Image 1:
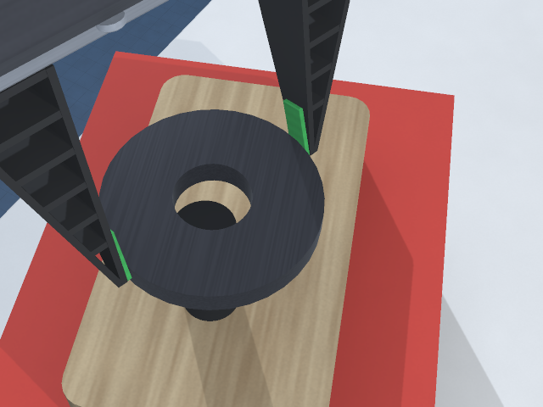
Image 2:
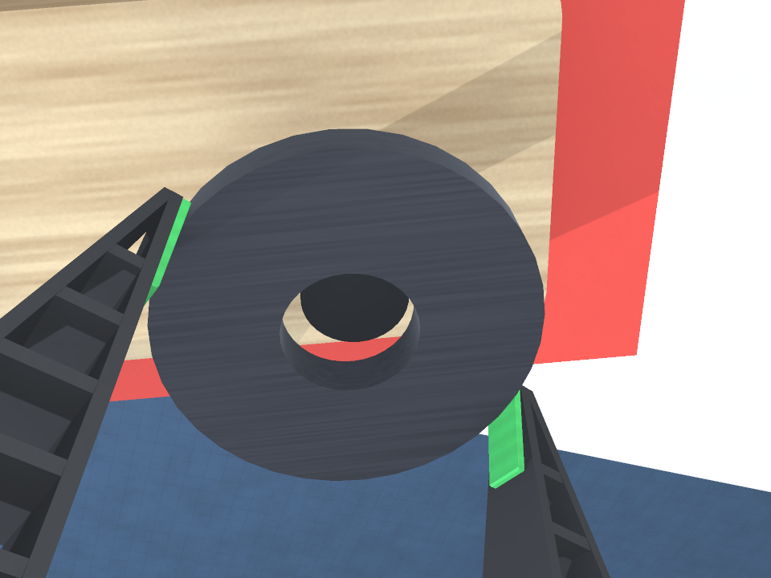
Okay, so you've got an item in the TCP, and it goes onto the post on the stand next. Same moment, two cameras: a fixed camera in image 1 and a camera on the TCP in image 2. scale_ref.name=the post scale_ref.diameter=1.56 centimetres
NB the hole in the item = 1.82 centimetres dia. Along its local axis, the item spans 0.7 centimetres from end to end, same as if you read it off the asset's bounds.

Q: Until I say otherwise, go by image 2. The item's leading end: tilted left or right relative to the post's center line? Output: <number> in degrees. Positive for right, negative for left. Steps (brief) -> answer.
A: Leading end at [347, 307]
10 mm back along its center line: [352, 348]
If it were straight, that would be at [349, 351]
The difference has a component of 2.3 px right
At about 7.93 px/mm, that's 2.3 / 7.93 = 0.3 mm
Its tail end leans asin(0.3 / 10) = 2° that way, so its leading end points left
Answer: -2
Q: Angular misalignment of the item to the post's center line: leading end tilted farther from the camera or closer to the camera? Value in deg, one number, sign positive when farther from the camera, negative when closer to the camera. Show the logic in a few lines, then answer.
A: Leading end at [347, 307]
10 mm back along its center line: [352, 348]
If it were straight, that would be at [349, 351]
The difference has a component of 2.5 px closer to the camera
At about 6.31 px/mm, that's 2.5 / 6.31 = 0.4 mm
Its tail end leans asin(0.4 / 10) = 2° that way, so its leading end points farther from the camera
Answer: 2
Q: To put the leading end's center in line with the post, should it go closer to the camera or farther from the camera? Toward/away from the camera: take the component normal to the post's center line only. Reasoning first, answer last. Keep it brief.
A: Image 2: leading end at [347, 307], post at [355, 298]
Image 1: leading end at [213, 212], post at [204, 226]
Let g be the gap along the axis, d the offset away from image 2's camera, and s the offset to the right in image 2
s ≈ -1.1 mm
In image 2 it looks 1.1 mm out along the axis: 0.56 g + 0.83 d + 0.01 s = 1.1
In image 1 it looks 2.4 mm across the axis (right is positive): -0.94 d - 0.33 s = 2.4
Solving: g = 5.2 mm, d = -2.2 mm
Answer: Farther
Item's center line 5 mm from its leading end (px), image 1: [212, 200]
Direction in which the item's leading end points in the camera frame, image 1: [-0.04, 0.55, 0.83]
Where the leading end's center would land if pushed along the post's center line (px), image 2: [346, 286]
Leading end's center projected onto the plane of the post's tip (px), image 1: [214, 224]
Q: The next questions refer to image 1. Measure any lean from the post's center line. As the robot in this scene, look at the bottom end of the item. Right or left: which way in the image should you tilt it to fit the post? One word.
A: right
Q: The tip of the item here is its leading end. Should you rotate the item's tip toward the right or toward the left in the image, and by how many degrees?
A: Toward the right, 2°
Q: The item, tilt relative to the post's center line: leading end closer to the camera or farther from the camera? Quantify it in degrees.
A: Farther, 2°
